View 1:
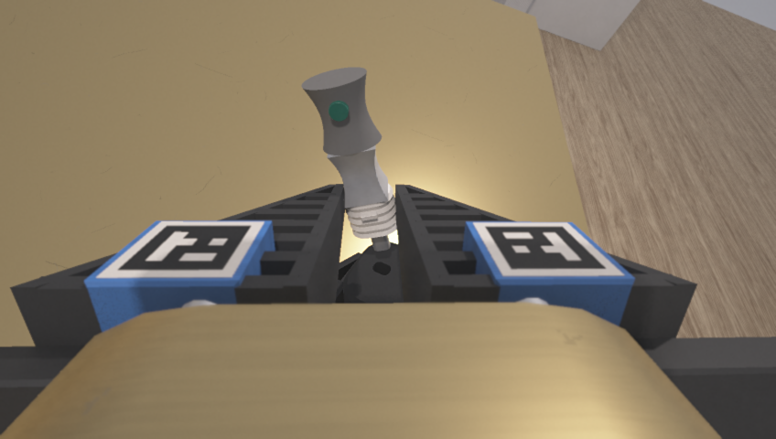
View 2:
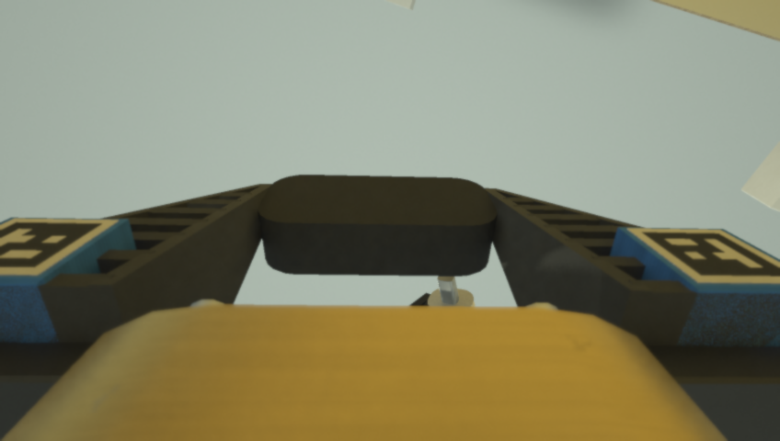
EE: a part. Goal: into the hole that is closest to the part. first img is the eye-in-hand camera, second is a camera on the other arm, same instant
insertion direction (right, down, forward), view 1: [-0.04, 0.70, 0.71]
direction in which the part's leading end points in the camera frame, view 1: [0.19, 0.76, 0.62]
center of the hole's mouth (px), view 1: (381, 268)
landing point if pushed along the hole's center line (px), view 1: (381, 268)
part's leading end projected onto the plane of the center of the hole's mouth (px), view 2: (449, 246)
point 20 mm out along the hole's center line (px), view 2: (442, 300)
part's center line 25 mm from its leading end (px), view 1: (363, 180)
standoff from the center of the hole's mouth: 11.0 mm
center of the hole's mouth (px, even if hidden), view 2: (448, 246)
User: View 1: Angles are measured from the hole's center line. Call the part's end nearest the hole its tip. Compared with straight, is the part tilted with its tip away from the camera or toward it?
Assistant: It's tilted with its tip toward the camera.
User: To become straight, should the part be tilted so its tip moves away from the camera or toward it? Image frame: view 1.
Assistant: It should be tilted so its tip moves away from the camera.
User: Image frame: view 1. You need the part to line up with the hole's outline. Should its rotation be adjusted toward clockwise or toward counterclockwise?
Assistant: It should be adjusted toward clockwise.
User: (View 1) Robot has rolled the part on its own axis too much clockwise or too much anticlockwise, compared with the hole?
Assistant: anticlockwise
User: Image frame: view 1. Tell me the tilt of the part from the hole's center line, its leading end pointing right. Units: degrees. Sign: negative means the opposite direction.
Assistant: 13.4
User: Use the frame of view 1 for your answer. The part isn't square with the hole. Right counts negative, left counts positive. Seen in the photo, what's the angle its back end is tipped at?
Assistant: 13.4°
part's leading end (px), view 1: (382, 246)
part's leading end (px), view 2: (445, 277)
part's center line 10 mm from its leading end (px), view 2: (450, 302)
